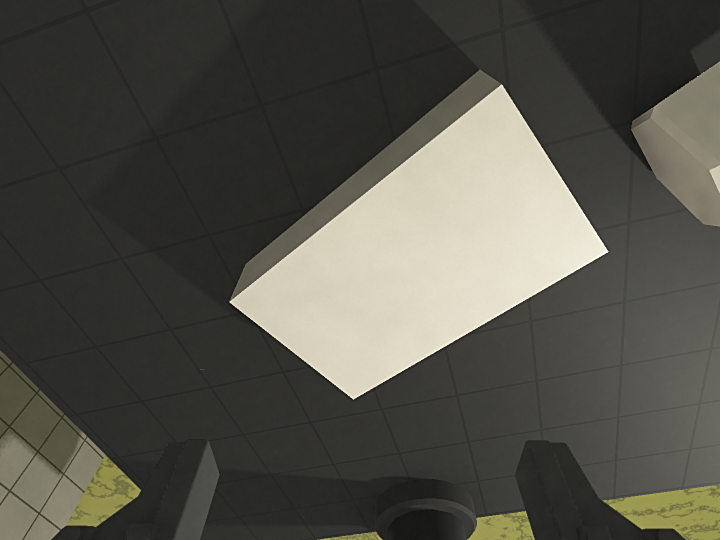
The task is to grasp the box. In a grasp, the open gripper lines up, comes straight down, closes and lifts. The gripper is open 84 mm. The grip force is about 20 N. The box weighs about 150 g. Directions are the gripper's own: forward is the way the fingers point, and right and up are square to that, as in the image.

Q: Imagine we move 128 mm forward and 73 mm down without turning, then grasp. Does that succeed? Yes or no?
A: No
